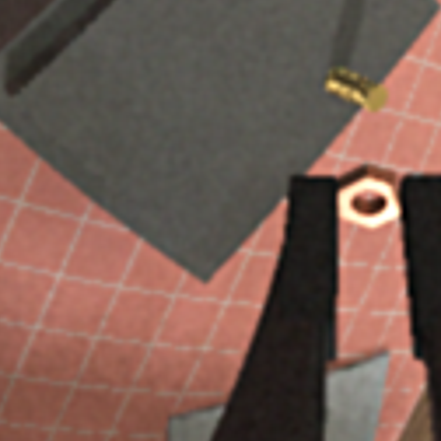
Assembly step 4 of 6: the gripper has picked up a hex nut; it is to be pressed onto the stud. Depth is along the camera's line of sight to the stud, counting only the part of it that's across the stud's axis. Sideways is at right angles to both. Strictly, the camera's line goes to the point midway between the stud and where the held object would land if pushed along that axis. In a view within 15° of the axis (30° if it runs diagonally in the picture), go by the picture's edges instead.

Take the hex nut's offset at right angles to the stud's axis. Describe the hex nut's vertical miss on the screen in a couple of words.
Too far down
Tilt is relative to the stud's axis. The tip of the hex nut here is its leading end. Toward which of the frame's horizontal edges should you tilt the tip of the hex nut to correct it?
Toward the bottom edge
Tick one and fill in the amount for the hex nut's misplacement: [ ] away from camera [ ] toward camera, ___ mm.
Toward camera, 11.5 mm
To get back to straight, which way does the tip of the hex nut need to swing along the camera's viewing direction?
Toward the camera
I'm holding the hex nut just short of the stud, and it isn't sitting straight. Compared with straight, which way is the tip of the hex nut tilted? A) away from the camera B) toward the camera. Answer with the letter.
A
